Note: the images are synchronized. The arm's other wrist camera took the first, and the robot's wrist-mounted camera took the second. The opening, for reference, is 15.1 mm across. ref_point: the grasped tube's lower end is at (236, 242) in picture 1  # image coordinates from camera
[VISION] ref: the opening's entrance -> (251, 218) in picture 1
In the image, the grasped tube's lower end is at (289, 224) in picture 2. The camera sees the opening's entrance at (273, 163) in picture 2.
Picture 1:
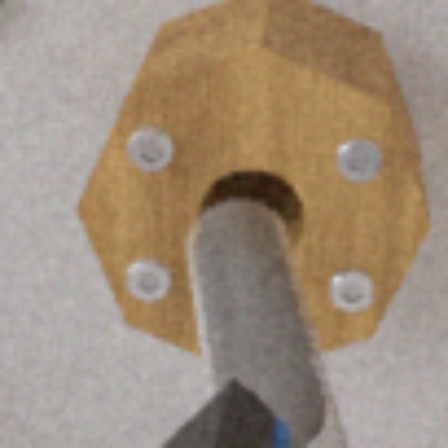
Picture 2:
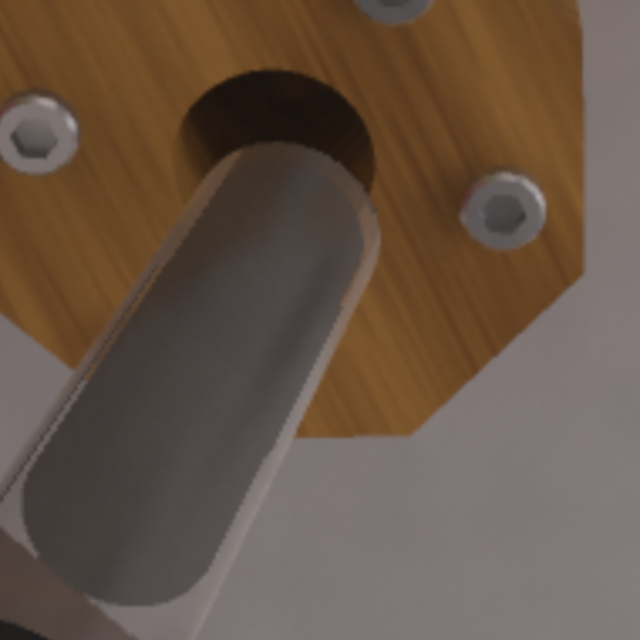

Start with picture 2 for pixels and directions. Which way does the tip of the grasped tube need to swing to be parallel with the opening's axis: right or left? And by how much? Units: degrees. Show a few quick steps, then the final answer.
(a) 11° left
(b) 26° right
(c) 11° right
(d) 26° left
Tip at (289, 224)
50 mm back along its center line: (57, 626)
If it were straight, that would be at (242, 632)
The difference has a component of 185.1 px left
At about 19.24 px/mm, that's 185.1 / 19.24 = 9.6 mm
Its rear end leans asin(9.6 / 50) = 11° that way, so its tip points right
Final answer: a
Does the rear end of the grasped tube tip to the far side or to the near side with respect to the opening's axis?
far side
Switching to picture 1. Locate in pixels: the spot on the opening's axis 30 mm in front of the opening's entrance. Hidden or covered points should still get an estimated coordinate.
(236, 314)
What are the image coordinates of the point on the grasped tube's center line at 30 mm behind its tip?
(264, 366)
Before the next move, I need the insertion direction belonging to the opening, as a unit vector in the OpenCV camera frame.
[0.01, -0.30, 0.95]
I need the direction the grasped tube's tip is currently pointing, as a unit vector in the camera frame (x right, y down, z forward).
[-0.16, -0.37, 0.91]
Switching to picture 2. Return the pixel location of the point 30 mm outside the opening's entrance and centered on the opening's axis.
(247, 354)
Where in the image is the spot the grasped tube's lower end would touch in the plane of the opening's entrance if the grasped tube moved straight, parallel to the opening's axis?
(296, 165)
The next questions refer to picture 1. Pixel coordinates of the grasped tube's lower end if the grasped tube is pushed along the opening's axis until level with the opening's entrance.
(242, 212)
